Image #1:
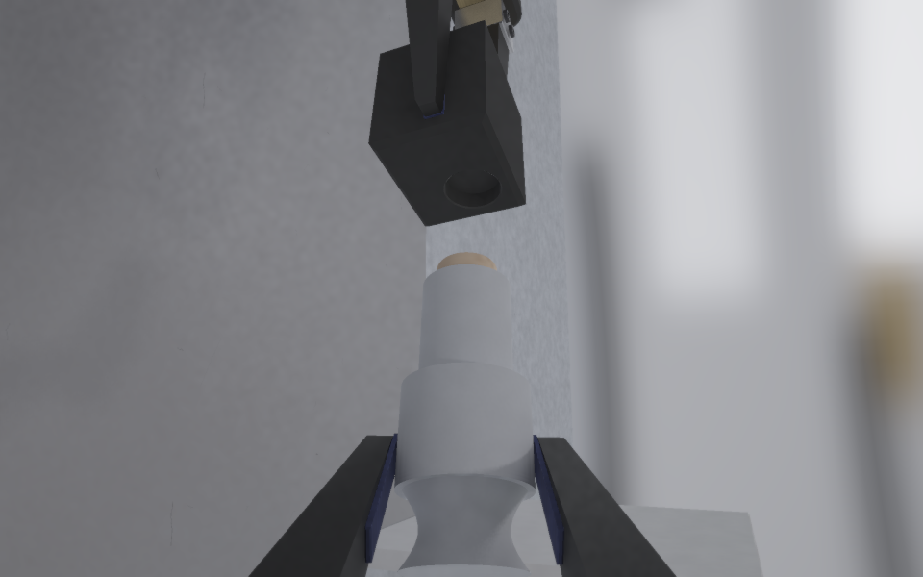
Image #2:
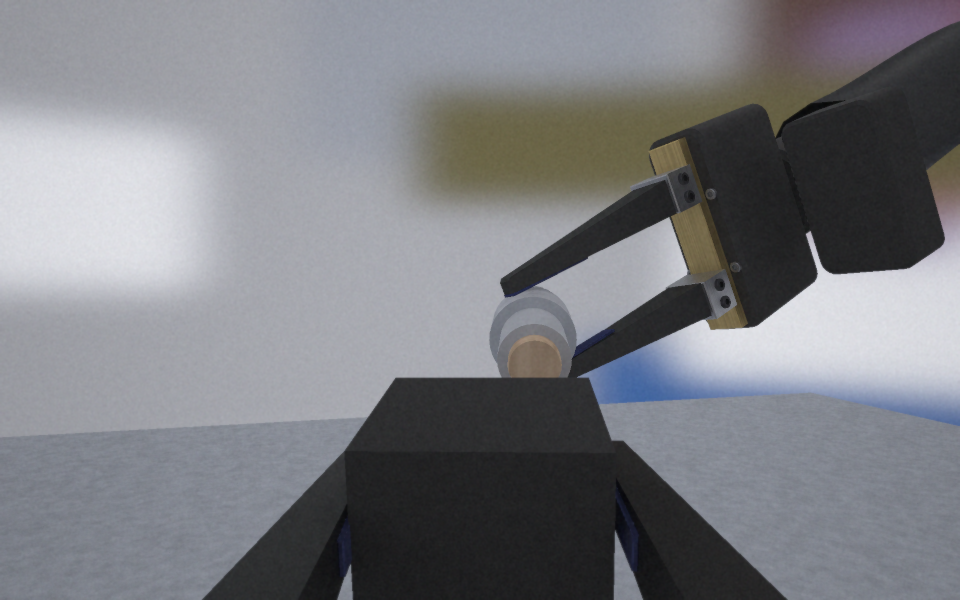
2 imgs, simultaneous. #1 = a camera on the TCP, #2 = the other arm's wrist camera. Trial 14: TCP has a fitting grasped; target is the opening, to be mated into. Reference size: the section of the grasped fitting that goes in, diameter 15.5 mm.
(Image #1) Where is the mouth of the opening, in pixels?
(472, 189)
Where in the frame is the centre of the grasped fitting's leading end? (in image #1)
(466, 268)
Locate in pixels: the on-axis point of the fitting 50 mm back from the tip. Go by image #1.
(465, 464)
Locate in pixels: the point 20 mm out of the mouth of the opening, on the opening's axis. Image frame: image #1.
(472, 241)
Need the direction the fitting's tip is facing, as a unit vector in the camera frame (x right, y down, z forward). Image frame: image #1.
[0.01, -0.85, 0.53]
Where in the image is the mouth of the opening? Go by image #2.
(464, 433)
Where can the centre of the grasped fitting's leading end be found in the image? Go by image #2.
(534, 365)
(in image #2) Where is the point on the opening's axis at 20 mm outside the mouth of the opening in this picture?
(471, 404)
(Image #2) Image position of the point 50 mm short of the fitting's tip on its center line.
(532, 329)
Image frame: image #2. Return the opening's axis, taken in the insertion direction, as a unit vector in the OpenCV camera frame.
[-0.06, 0.16, -0.98]
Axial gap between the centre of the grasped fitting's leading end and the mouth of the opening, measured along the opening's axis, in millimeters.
41.1 mm
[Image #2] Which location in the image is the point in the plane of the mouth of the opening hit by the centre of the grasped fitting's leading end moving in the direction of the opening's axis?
(538, 415)
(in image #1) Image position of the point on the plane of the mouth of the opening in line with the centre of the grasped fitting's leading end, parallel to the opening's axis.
(467, 151)
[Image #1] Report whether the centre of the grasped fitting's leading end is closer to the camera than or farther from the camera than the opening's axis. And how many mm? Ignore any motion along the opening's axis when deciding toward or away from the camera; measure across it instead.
Closer, 16.9 mm
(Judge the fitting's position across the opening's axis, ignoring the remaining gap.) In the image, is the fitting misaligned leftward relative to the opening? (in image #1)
Yes
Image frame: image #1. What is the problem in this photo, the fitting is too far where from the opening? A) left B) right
A
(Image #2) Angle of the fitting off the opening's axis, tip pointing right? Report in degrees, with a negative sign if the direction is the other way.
0
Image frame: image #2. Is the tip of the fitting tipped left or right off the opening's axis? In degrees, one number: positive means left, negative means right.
0
